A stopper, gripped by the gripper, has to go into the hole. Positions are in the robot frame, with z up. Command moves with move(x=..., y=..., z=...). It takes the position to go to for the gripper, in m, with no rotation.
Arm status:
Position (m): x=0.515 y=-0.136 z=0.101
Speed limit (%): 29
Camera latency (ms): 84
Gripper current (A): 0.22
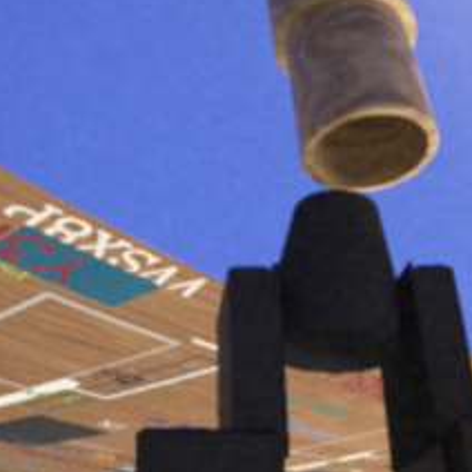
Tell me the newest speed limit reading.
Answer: 29%
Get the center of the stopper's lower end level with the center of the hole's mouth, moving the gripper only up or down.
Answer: move(x=0.515, y=-0.136, z=0.097)
